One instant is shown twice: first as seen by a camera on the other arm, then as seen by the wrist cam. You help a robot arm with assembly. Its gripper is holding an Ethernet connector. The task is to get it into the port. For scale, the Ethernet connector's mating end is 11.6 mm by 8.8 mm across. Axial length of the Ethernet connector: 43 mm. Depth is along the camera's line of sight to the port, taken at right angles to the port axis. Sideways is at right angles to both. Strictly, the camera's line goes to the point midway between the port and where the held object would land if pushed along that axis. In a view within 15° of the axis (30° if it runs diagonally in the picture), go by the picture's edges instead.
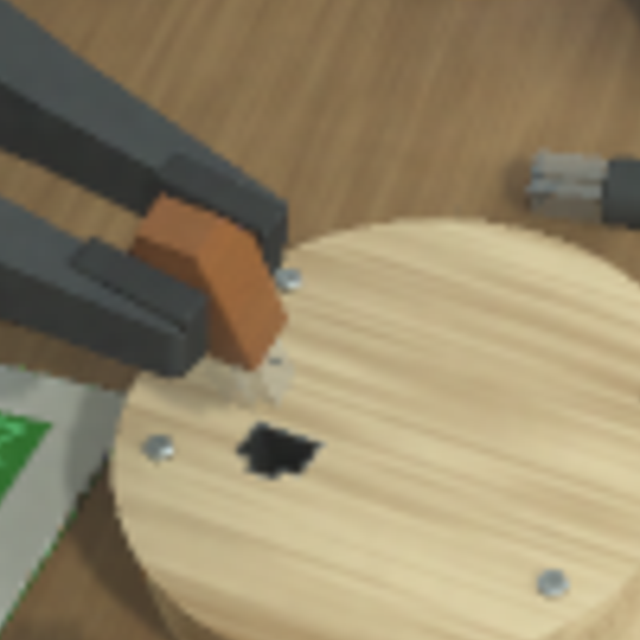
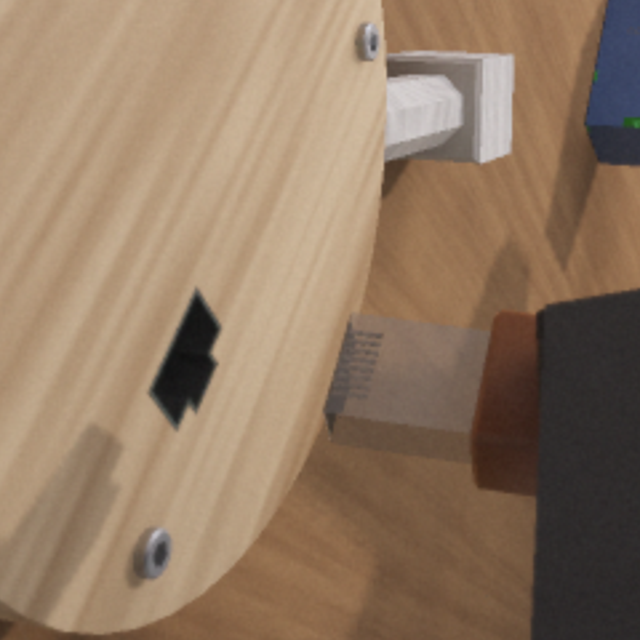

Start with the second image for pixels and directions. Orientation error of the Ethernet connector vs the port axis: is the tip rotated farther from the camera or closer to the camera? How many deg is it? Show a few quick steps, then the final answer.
If it were straight, the Ethernet connector would be seen about 67° from end-on
It's seen about 78° from end-on
Its back end leans 78 - 67 = 11° farther from the camera, so its tip points closer to the camera
So: Closer, 11°
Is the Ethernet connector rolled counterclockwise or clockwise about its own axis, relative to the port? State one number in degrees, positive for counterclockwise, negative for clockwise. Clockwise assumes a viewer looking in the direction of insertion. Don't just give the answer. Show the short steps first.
Across its tip, its midline runs from x=325, y=428 to x=353, y=329
Matched to the port, that would run from x=325, y=428 to x=353, y=329
So it's rolled about 0°
So: 0
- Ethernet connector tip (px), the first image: x=254, y=379
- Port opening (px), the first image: x=278, y=448
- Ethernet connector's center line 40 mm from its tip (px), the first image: x=183, y=236
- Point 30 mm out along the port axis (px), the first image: x=237, y=327
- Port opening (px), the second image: x=186, y=358
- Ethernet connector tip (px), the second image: x=339, y=377
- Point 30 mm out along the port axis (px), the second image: x=453, y=390
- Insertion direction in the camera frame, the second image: [-0.96, -0.06, 0.29]
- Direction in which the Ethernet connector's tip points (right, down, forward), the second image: [-0.99, -0.12, 0.11]
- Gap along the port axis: 17.7 mm
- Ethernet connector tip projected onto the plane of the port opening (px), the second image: x=186, y=358
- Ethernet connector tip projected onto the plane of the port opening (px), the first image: x=278, y=448
